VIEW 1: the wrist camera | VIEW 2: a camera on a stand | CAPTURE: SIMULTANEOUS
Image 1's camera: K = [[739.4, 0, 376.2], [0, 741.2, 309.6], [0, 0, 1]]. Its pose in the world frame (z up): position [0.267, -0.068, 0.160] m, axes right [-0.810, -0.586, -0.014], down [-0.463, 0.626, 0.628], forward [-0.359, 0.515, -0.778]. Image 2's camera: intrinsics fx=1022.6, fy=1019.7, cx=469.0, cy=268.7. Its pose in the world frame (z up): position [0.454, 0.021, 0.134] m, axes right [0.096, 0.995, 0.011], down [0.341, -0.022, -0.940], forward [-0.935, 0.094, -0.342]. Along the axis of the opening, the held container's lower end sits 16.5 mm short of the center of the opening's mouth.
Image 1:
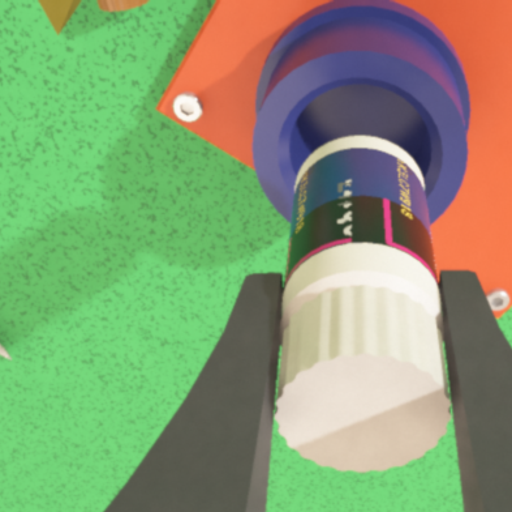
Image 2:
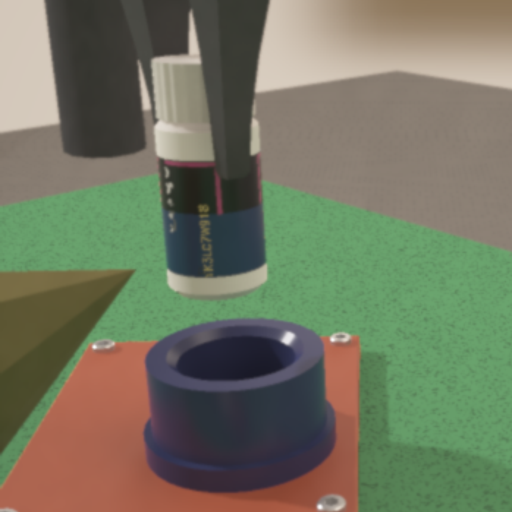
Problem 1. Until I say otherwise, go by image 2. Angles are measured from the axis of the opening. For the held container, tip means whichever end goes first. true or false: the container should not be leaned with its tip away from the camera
false
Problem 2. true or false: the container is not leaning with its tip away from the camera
true
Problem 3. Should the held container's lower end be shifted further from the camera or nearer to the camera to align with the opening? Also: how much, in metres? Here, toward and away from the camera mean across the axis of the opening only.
further, 0.0008 m
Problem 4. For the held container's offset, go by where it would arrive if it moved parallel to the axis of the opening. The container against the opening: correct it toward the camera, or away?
away
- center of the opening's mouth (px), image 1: (360,158)
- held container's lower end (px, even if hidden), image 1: (359,188)
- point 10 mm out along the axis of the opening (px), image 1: (358,184)
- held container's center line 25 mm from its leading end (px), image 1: (361,279)
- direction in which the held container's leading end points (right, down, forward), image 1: [-0.03, -0.65, 0.76]
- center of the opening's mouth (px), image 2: (236,351)
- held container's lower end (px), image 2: (219,287)
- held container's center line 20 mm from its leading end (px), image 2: (212,201)
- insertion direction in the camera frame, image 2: [-0.01, 0.94, 0.34]
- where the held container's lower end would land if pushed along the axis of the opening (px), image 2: (224,354)
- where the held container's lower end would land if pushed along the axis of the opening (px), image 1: (362,144)
